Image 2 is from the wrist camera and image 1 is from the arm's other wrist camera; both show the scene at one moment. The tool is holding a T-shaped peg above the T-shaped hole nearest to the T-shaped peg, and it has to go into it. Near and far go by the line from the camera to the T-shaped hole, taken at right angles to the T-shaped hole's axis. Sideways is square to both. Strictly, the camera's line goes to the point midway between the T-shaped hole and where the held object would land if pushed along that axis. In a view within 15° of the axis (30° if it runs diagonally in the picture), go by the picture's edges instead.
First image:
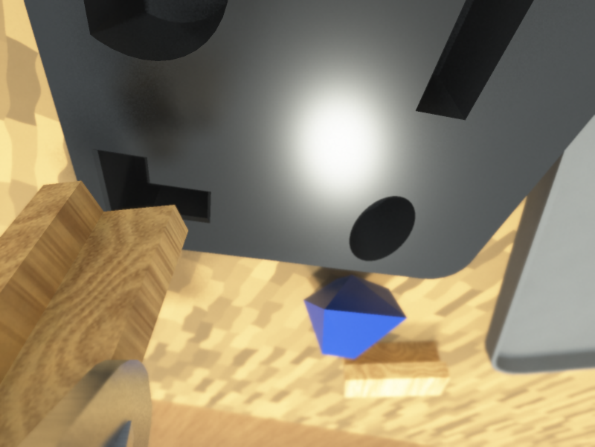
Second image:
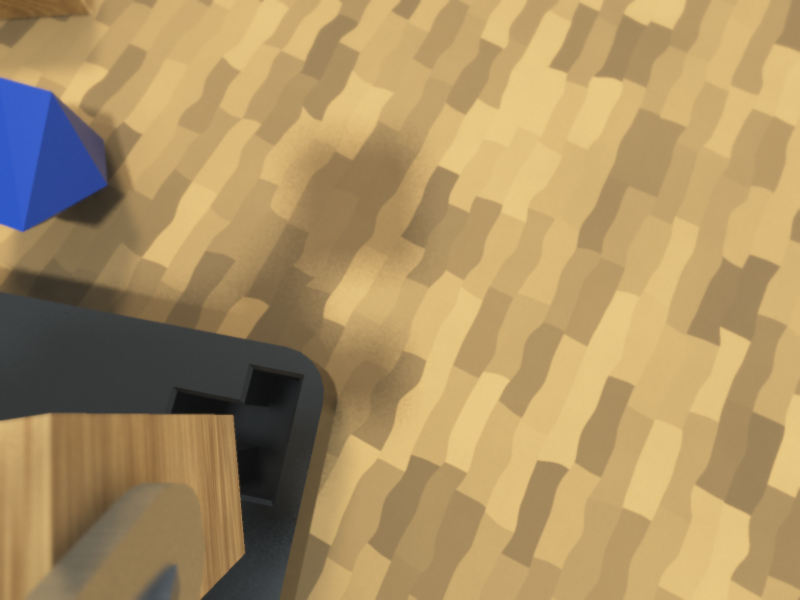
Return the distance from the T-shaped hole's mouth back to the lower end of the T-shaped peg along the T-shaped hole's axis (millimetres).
21.6

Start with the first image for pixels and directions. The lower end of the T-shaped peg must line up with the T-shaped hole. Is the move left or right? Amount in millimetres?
4.3 mm right

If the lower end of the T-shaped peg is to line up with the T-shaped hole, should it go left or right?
Right

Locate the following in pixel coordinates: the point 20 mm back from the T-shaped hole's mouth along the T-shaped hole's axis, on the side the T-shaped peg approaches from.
(136,252)

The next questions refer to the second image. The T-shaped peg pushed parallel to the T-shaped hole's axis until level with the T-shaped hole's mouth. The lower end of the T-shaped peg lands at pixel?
(211,480)

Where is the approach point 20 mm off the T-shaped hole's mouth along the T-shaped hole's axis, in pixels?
(193,427)

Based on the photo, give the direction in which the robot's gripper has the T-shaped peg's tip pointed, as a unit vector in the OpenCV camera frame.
[-0.04, 0.23, 0.97]

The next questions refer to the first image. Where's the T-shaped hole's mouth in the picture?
(157,200)

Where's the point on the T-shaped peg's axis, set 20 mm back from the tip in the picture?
(91,295)

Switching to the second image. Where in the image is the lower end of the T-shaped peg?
(171,493)

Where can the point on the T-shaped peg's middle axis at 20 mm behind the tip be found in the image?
(119,513)

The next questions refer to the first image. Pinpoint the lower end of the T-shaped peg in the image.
(128,222)

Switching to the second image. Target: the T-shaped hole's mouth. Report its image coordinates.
(226,426)

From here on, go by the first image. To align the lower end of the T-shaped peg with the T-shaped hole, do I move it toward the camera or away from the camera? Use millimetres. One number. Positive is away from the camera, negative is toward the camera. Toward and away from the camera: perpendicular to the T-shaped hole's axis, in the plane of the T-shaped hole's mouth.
12.1

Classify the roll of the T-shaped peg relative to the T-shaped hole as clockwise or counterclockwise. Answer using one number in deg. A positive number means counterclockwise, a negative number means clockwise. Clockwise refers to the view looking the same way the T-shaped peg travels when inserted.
20

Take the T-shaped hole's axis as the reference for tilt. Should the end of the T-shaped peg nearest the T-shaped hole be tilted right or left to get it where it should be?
left

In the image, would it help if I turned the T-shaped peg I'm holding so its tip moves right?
No

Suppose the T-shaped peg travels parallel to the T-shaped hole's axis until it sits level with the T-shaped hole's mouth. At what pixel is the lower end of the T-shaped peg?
(154,166)

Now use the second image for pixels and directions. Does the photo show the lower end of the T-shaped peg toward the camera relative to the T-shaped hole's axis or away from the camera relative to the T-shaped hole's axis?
Away

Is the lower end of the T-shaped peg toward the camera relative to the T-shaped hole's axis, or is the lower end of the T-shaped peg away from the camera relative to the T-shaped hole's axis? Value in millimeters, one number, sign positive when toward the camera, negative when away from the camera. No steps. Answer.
-4.7
